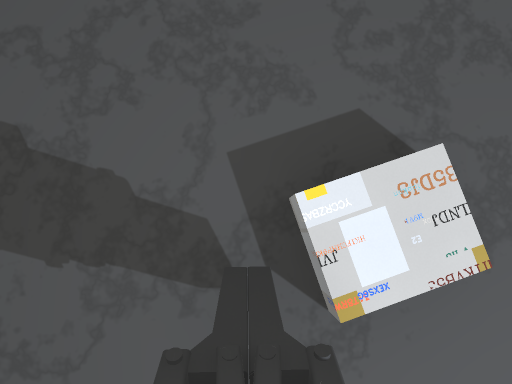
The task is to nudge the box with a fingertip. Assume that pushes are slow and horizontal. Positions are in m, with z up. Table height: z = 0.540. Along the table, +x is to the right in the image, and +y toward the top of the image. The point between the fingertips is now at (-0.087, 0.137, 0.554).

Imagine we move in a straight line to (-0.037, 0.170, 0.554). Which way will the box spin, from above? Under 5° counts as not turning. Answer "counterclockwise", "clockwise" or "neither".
clockwise
